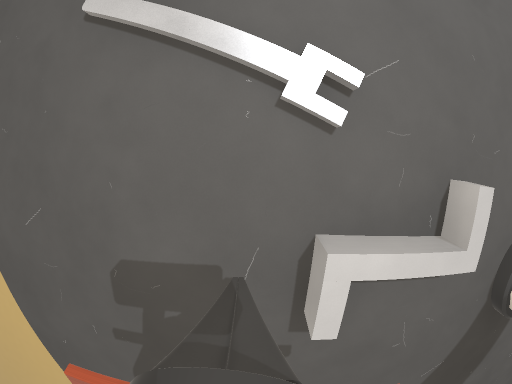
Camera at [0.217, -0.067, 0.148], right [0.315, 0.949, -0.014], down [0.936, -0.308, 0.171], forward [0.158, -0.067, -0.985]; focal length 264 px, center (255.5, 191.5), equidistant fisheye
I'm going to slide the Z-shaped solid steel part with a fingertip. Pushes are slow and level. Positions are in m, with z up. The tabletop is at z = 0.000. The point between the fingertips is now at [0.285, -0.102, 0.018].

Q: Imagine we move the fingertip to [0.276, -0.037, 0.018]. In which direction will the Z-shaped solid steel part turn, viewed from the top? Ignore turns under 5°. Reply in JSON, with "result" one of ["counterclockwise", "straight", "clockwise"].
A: {"result": "clockwise"}

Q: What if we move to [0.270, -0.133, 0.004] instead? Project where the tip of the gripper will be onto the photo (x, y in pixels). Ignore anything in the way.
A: [185, 264]

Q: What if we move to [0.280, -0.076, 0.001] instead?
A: [278, 253]

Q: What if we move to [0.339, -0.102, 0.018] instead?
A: [267, 350]
